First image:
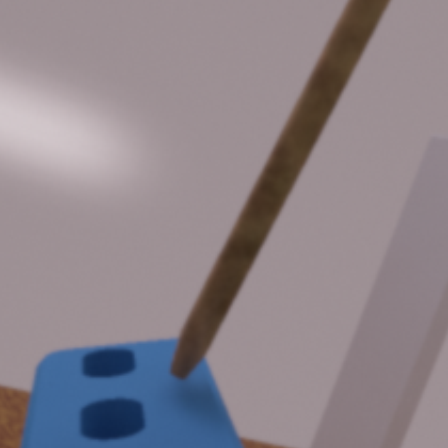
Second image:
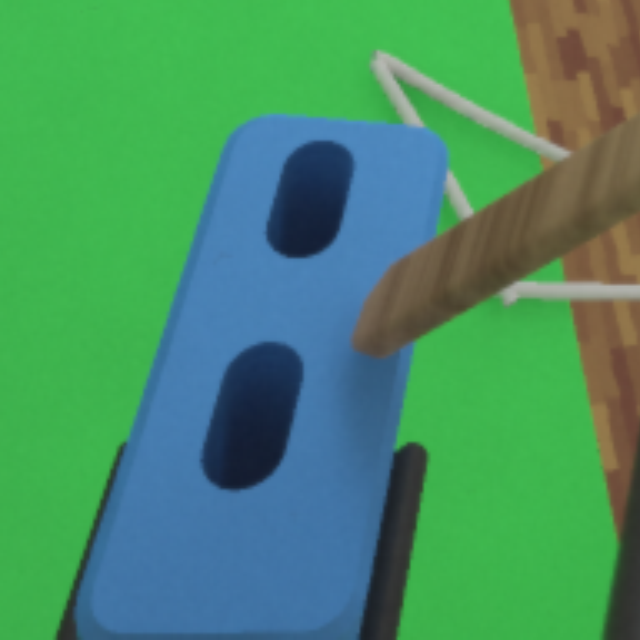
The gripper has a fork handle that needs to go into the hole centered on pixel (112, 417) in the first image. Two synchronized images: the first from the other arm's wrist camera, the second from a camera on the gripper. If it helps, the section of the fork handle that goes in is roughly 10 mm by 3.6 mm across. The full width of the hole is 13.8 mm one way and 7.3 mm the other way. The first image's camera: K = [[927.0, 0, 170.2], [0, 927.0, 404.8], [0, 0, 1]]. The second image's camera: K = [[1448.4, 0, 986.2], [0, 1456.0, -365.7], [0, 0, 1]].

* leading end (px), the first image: (178, 371)
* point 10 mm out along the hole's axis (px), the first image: (102, 333)
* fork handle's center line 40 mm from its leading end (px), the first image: (339, 58)
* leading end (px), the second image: (366, 322)
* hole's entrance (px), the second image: (254, 413)
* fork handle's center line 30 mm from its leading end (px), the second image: (556, 210)
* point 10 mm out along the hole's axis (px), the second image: (257, 365)
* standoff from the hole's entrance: 2 mm
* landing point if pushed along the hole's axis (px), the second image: (365, 332)
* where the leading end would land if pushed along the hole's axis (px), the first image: (179, 388)
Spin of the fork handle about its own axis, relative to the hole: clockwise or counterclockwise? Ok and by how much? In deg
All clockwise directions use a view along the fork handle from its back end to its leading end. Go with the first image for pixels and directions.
clockwise, 8 deg
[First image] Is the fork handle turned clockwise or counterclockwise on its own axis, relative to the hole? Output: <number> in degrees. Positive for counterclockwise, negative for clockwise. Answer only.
-8
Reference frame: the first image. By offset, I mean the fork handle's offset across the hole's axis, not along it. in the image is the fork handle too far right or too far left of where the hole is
too far right
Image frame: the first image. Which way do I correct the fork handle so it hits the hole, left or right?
left
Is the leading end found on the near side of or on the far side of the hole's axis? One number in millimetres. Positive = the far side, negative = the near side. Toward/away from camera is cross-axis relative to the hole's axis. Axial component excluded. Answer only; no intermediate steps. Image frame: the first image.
8
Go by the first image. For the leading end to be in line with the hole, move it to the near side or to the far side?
near side
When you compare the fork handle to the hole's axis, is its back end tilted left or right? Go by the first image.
right
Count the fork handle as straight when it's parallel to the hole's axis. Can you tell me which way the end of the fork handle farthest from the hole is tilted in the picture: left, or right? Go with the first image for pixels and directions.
Right
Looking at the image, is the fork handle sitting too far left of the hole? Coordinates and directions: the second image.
No
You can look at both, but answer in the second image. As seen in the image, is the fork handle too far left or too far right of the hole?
Too far right
